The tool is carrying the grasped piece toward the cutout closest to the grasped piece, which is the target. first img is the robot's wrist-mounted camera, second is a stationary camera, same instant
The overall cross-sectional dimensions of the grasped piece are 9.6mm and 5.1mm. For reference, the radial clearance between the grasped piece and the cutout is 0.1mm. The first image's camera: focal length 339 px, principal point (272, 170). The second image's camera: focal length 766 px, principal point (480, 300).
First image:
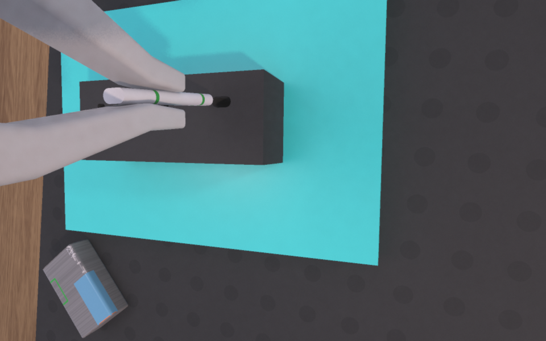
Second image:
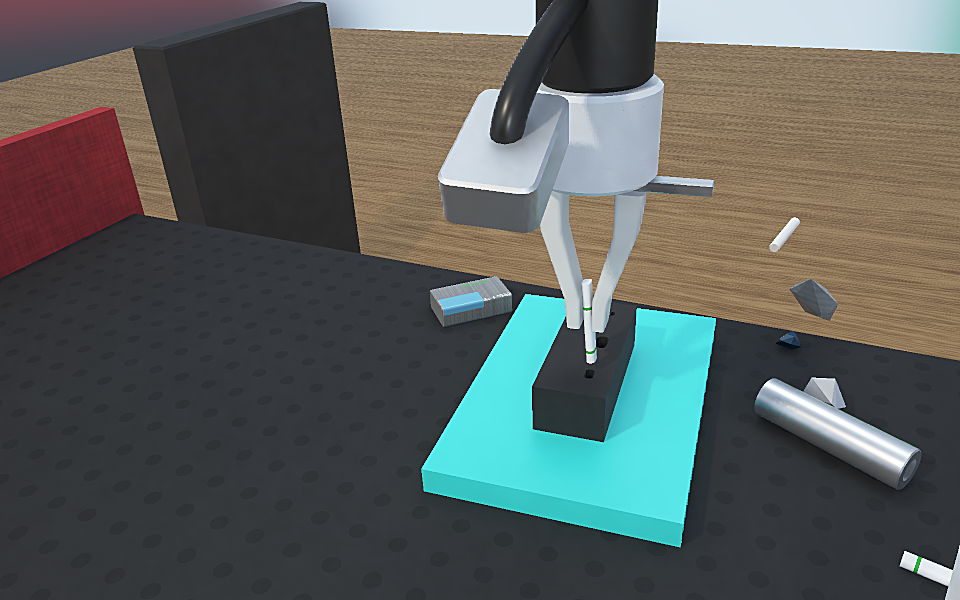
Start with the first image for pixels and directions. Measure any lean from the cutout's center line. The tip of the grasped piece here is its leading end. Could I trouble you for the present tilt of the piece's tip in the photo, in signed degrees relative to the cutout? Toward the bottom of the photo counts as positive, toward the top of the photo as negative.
-8°

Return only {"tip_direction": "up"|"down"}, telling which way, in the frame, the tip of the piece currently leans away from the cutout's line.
{"tip_direction": "up"}

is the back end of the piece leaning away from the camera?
yes

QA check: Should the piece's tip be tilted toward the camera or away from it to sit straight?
The tip should be tilted 4° away from the camera.

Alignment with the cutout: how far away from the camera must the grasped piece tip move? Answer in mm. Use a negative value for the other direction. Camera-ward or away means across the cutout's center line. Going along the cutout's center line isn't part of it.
-5

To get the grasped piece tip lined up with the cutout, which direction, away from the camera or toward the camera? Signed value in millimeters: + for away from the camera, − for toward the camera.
-5

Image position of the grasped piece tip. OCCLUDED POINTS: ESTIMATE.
(204, 100)

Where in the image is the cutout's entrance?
(221, 101)

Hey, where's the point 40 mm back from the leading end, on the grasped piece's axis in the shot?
(136, 96)

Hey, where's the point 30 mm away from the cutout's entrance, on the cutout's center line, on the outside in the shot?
(185, 91)

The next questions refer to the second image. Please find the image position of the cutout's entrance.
(589, 373)

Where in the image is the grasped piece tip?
(591, 359)

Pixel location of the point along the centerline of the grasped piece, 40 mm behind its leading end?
(587, 297)

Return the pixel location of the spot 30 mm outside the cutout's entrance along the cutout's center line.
(590, 331)

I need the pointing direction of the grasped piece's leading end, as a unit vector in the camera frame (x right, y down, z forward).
[0.11, 0.92, 0.37]

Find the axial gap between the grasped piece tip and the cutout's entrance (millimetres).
7 mm

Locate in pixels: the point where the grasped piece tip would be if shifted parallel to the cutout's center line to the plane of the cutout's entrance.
(591, 369)

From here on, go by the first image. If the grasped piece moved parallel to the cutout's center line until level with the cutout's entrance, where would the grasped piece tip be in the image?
(211, 102)

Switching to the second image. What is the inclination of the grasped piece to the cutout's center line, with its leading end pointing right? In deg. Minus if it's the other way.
5

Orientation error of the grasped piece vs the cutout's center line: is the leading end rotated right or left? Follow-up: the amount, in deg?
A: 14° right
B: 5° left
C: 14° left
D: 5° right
D
